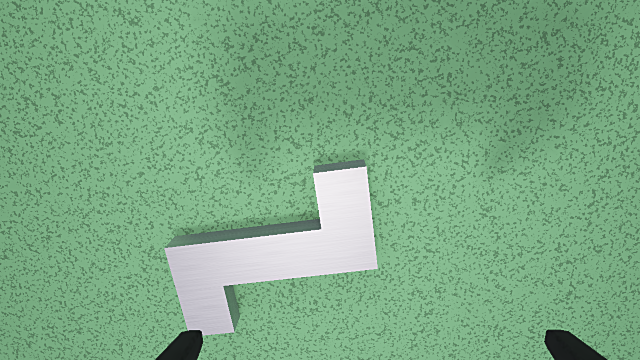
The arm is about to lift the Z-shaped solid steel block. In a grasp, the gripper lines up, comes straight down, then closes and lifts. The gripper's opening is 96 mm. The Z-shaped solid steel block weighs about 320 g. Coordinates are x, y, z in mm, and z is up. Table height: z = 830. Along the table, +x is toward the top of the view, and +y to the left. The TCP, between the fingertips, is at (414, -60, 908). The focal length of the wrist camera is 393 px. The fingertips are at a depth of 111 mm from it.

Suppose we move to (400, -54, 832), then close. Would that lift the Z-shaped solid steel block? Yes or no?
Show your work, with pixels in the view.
Open fingertips: (242, 253) and (444, 251)
Their height above the table: 2 mm
Way in: a finger hits the Z-shaped solid steel block at (235, 260).
Answer: No
